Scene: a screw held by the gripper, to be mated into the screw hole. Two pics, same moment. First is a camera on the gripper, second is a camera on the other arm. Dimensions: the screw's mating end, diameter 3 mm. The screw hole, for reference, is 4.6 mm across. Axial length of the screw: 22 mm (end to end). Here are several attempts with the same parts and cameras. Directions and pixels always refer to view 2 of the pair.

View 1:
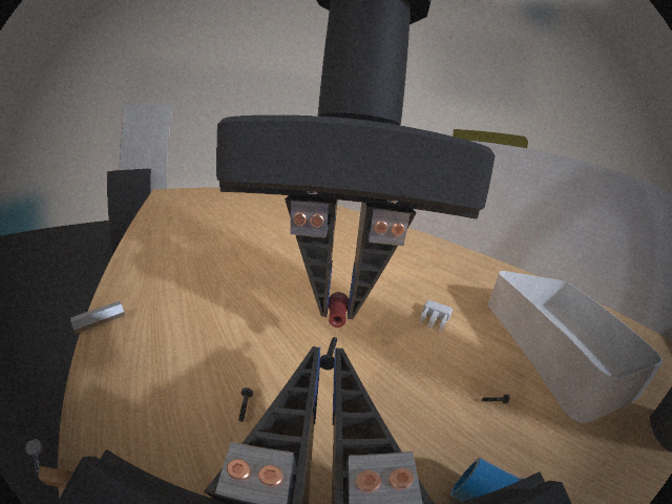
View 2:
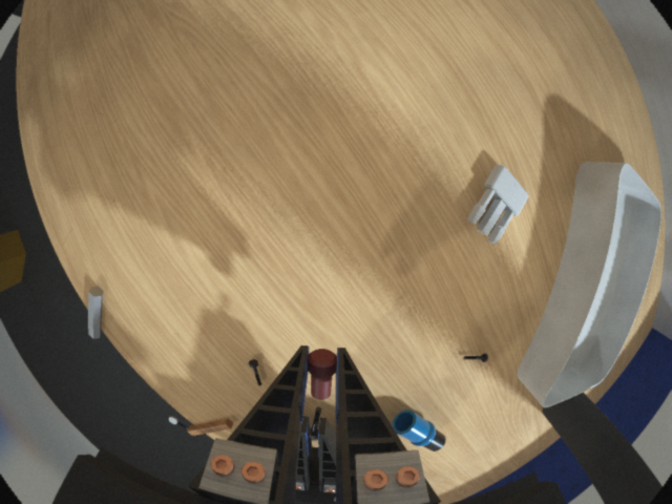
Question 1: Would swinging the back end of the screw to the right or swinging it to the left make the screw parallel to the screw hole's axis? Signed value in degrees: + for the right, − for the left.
7.3
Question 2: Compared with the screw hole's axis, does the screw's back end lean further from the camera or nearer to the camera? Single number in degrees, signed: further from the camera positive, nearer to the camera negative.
-7.8
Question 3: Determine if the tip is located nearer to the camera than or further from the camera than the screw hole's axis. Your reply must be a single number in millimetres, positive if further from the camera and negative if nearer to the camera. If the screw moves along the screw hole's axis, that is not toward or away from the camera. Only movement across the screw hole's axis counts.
1.8
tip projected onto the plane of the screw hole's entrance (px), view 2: [319, 390]
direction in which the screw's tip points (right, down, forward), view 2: [0.19, -0.98, -0.12]

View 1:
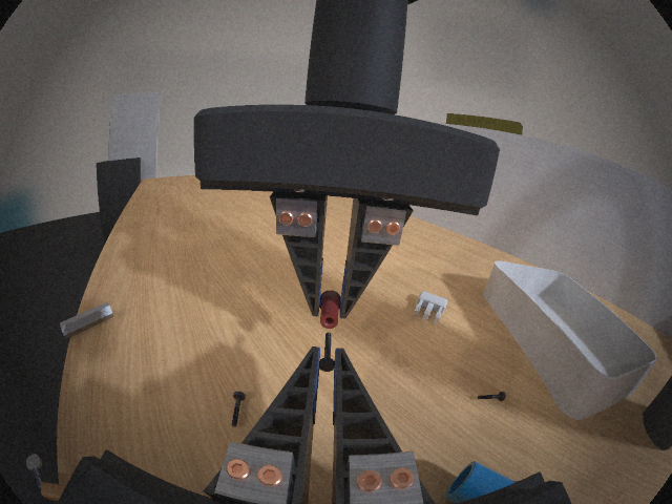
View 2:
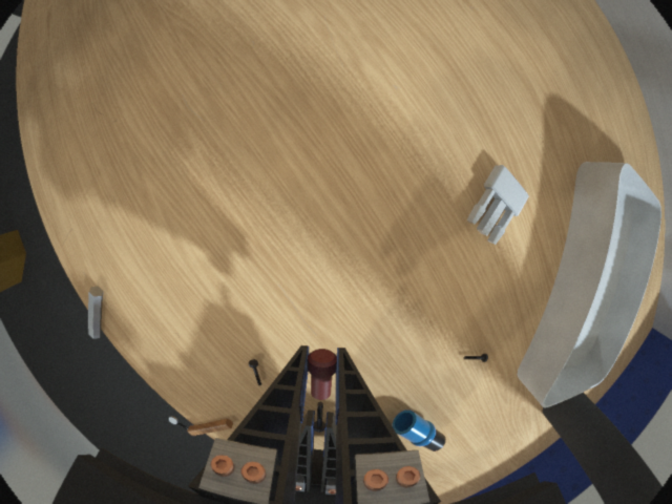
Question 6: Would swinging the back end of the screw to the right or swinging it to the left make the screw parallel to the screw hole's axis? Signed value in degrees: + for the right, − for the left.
0.0
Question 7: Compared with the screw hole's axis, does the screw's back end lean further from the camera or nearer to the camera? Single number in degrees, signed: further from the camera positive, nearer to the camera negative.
0.0
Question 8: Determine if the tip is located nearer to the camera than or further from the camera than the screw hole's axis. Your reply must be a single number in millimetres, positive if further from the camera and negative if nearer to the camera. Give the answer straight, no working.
0.7
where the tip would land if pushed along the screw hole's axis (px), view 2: [321, 391]
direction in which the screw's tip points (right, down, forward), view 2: [0.07, -0.96, -0.26]
